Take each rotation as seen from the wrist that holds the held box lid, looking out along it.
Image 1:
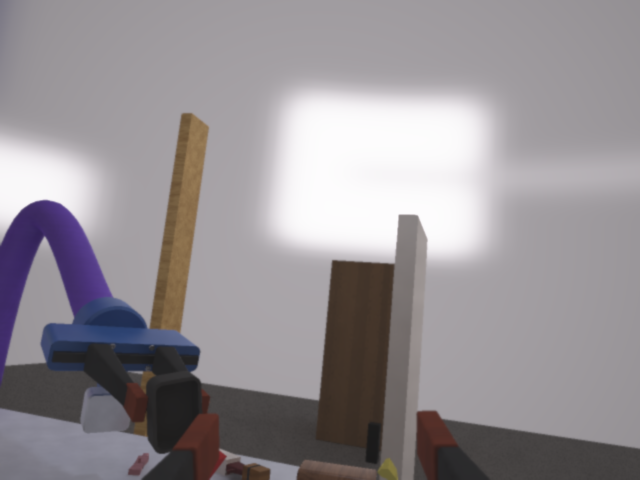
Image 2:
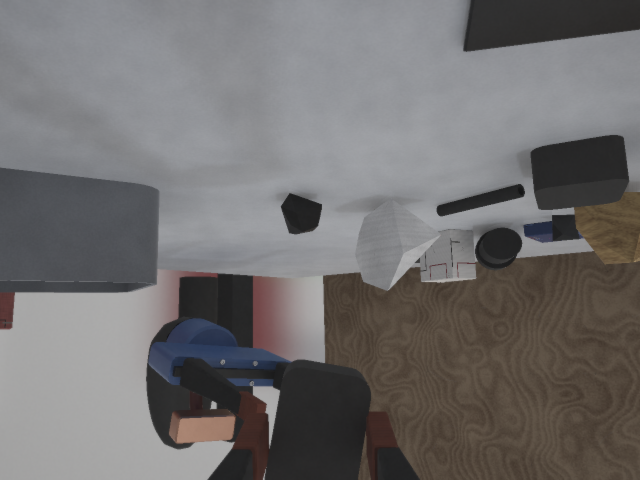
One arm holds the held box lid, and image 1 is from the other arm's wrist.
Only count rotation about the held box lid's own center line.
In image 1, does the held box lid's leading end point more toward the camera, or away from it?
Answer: Toward

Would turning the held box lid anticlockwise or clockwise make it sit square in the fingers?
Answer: Anticlockwise
